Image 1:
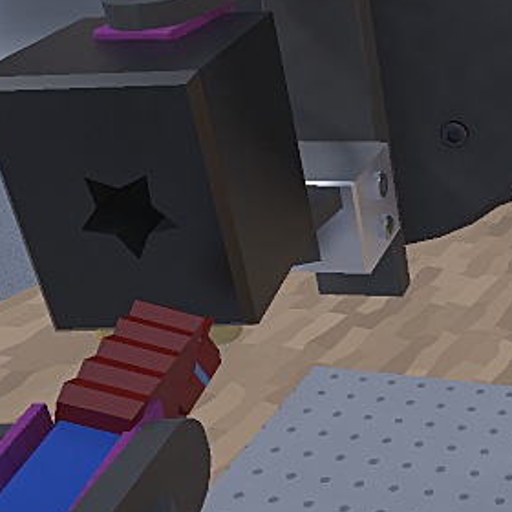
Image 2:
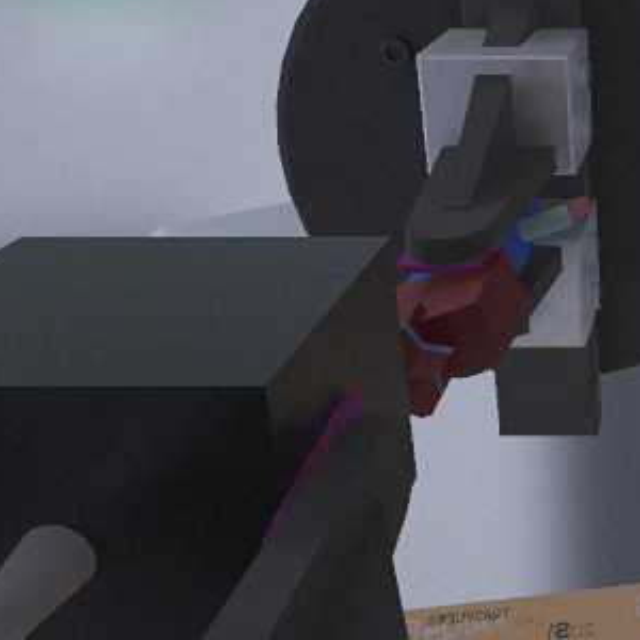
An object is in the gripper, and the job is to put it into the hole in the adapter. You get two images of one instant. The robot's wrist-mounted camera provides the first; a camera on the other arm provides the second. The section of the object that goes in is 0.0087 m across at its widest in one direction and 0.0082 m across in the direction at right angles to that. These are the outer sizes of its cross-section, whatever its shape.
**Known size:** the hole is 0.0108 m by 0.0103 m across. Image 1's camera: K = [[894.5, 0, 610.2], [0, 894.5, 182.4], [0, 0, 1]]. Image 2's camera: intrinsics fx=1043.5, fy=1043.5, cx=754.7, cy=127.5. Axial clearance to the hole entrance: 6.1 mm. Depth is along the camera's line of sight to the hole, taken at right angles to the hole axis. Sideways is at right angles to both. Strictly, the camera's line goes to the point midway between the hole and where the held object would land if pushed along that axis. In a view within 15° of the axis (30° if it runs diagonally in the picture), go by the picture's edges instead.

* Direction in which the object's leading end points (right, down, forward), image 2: [0.00, 0.31, -0.95]
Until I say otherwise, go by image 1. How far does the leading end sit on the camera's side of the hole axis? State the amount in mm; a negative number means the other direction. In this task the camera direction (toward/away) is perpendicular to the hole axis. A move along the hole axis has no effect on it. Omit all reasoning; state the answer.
-3.6
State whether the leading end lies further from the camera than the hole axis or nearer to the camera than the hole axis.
Further
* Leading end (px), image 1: [188, 333]
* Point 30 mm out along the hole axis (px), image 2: [356, 232]
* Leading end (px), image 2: [394, 392]
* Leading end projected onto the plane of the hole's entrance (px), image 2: [372, 428]
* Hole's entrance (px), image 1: [126, 214]
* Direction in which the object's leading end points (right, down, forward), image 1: [-0.01, -0.43, 0.90]
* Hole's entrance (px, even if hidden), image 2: [234, 365]
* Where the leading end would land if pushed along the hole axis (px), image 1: [210, 302]
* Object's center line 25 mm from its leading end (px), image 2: [463, 277]
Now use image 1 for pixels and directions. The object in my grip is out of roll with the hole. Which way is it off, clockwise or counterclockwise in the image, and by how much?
Clockwise, by 21°.
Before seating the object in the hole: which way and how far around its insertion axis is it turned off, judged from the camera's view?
clockwise 21°
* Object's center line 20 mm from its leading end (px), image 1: [93, 465]
